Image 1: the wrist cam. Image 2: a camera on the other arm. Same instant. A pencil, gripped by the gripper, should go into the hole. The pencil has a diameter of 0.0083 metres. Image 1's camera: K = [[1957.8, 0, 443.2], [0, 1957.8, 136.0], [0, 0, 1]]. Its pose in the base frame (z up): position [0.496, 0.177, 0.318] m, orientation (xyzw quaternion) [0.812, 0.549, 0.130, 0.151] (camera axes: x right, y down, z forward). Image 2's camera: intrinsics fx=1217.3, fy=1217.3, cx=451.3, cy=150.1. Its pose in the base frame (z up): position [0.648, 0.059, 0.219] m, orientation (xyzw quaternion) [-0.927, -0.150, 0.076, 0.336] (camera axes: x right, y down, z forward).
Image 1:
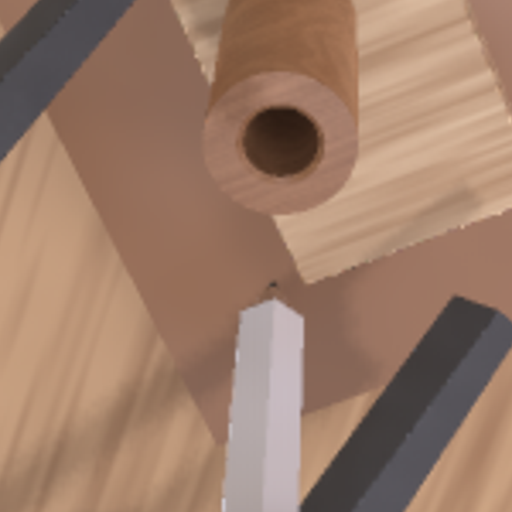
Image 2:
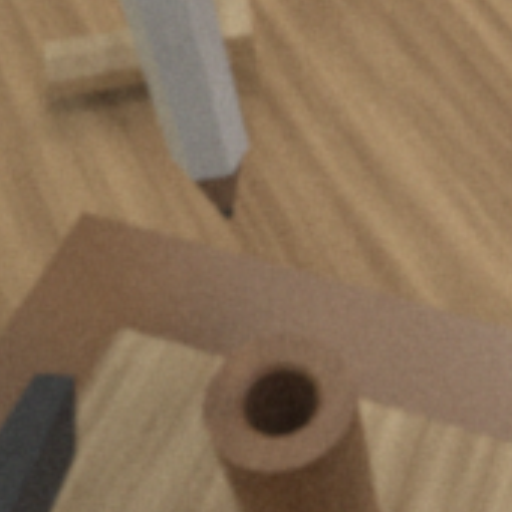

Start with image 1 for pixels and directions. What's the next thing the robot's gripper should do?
It's lined up and straight, so guide it straight in.
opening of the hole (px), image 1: (280, 144)
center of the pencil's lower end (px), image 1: (273, 284)
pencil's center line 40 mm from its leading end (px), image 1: (262, 468)
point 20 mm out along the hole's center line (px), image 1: (275, 204)
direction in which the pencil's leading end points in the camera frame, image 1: [-0.05, -0.39, 0.92]
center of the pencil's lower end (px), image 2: (228, 216)
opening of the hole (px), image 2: (279, 399)
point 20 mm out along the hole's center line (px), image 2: (255, 323)
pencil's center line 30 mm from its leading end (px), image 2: (174, 26)
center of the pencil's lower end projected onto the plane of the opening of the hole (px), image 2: (282, 397)
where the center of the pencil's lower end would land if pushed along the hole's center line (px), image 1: (284, 145)
